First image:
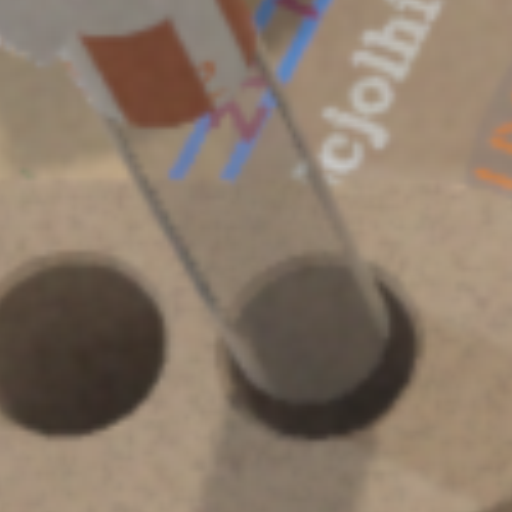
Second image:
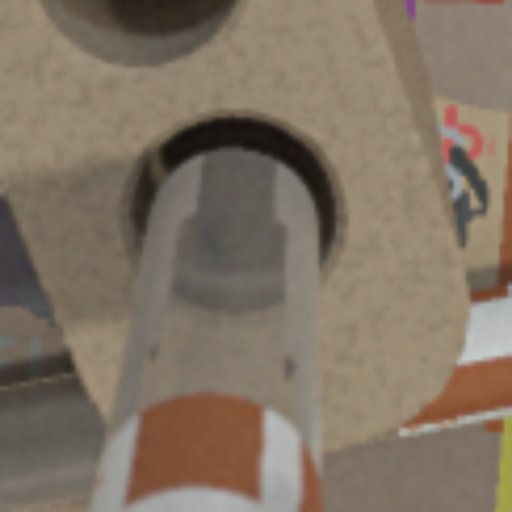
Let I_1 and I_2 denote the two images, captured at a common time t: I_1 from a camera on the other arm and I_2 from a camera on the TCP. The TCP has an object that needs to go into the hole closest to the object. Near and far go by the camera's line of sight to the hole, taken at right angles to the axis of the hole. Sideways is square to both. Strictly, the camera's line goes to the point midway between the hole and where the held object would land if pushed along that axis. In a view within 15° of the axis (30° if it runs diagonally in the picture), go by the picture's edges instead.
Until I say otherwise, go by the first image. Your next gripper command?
It's lined up and straight, so push it straight in.
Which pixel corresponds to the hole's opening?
[319, 347]
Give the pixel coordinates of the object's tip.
[313, 335]
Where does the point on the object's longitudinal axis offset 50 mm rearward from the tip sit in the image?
[163, 47]
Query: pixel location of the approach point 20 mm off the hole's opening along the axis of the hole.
[266, 245]
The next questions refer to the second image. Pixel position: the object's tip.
[233, 227]
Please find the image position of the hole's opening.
[233, 220]
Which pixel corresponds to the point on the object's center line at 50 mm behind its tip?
[208, 495]
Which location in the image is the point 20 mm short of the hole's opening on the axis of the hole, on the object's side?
[225, 307]
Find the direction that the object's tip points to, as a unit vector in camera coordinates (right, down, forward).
[0.04, -0.39, 0.92]
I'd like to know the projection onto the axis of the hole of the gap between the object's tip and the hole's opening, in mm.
2 mm
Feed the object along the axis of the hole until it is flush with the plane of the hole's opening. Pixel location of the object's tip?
[234, 218]
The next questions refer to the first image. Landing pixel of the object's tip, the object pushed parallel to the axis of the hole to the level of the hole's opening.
[319, 346]
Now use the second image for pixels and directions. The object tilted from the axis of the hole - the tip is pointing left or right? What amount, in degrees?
0°
